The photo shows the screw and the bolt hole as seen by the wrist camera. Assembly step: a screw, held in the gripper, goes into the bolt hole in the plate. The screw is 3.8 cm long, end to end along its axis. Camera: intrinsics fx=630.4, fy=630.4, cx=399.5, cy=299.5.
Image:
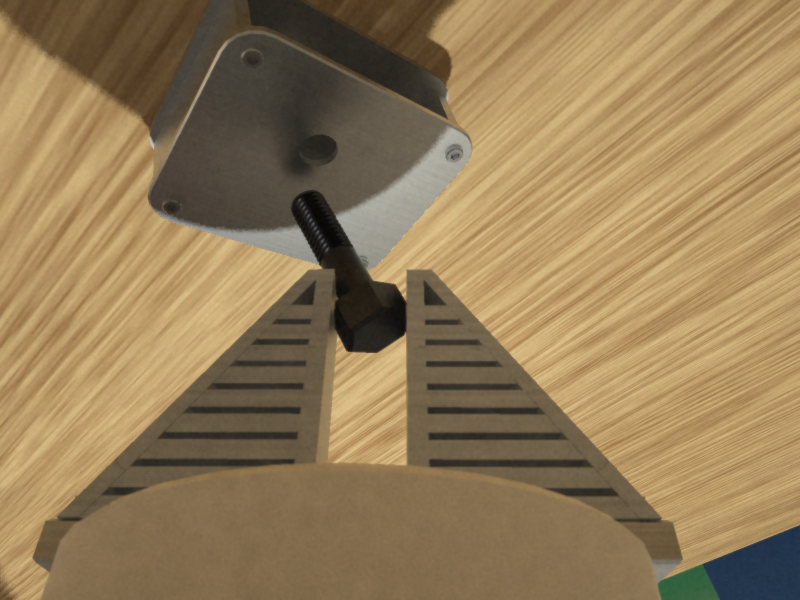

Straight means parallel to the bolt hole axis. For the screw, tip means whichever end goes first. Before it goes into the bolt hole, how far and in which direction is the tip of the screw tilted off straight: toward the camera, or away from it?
2.2° toward the camera
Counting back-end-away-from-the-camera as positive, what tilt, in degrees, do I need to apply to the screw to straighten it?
-2.2 degrees
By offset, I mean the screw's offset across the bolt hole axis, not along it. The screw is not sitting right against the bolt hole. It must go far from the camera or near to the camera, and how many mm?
Near to the camera, by 8 mm.
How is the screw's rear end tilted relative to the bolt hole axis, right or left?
Right
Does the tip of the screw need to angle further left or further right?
Further right
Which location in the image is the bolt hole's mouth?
(319, 150)
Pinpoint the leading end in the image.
(307, 203)
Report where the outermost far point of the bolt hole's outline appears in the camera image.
(321, 165)
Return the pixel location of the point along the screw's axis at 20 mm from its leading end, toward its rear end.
(343, 267)
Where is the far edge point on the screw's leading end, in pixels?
(309, 215)
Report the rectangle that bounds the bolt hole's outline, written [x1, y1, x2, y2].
[299, 134, 338, 165]
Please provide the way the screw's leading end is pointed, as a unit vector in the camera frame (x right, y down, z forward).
[-0.44, -0.72, 0.53]
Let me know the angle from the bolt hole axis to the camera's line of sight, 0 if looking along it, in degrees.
38.6
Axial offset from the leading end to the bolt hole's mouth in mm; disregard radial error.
7 mm
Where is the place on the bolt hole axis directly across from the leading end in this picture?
(323, 170)
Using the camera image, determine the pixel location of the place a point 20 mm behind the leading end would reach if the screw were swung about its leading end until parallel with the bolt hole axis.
(320, 271)
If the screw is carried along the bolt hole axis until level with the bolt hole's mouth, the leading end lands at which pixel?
(303, 183)
